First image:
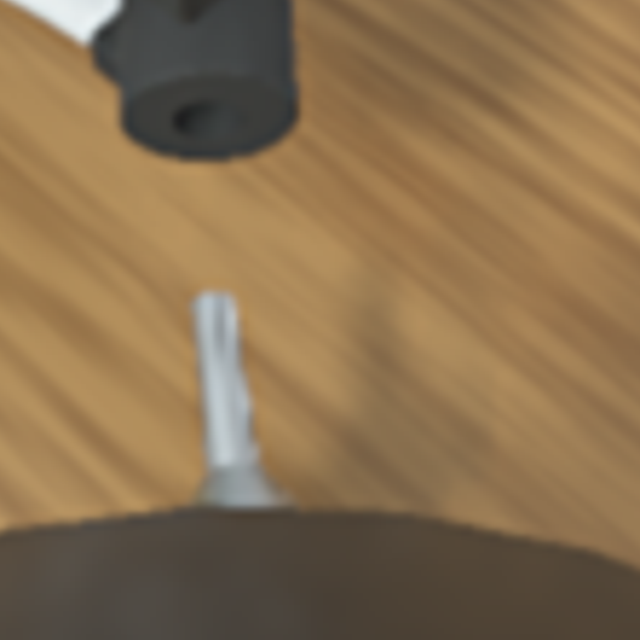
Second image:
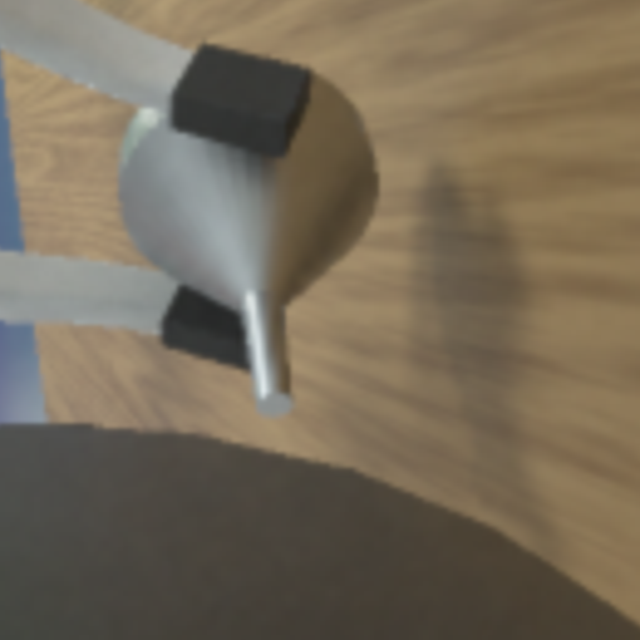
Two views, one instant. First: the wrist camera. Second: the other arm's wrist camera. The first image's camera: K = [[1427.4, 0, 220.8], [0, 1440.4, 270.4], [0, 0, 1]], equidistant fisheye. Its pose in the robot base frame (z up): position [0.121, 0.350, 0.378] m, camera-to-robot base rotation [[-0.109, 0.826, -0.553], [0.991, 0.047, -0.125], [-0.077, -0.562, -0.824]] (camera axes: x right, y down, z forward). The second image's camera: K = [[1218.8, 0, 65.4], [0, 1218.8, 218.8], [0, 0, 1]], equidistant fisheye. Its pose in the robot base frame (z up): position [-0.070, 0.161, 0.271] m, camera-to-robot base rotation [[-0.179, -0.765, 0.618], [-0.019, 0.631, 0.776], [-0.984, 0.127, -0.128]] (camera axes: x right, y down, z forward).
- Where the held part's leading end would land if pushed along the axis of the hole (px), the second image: [280, 449]
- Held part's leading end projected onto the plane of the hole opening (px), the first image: [210, 241]

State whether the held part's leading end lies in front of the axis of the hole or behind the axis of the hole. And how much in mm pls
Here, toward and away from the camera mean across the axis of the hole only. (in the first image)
Behind, 32 mm

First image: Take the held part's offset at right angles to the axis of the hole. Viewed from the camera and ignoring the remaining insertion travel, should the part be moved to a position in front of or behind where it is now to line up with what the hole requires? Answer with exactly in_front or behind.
in_front
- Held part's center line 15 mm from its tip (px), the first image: [225, 408]
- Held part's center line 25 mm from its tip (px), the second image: [262, 298]
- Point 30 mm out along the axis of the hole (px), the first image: [216, 365]
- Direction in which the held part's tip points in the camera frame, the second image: [-0.04, 0.63, -0.78]
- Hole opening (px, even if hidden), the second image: [71, 462]

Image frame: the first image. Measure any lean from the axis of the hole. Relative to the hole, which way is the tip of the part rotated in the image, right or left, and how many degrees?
Left, 4.8 degrees

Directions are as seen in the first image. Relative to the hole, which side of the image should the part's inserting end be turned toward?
Right
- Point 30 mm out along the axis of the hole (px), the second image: [69, 317]
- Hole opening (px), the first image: [208, 120]
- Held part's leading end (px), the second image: [274, 405]
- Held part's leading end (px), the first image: [212, 301]
